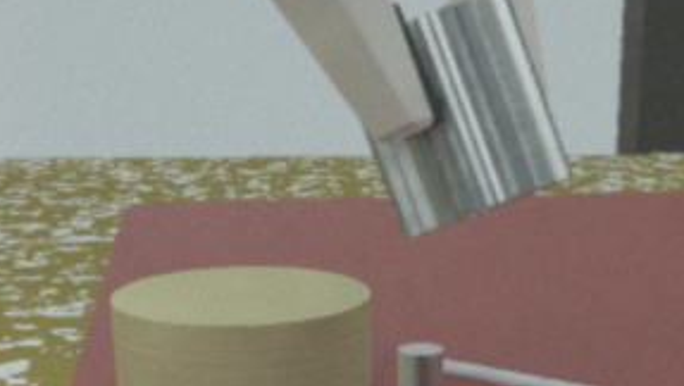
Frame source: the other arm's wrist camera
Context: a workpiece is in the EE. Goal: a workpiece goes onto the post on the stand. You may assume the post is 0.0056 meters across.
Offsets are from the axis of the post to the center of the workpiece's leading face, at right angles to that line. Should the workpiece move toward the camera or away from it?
toward
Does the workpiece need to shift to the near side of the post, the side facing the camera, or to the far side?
near
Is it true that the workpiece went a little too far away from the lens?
Yes
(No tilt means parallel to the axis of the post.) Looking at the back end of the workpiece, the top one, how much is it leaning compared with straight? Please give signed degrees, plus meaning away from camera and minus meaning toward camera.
+12.0°
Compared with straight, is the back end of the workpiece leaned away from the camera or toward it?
Away from the camera
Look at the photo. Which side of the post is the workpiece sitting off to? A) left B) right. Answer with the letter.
B
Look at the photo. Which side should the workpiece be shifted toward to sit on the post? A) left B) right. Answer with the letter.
A
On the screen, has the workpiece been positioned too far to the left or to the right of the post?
It has been positioned too far to the right.
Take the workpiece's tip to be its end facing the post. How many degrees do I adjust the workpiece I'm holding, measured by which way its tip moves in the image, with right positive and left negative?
-21.2°
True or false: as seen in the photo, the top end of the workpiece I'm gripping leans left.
True
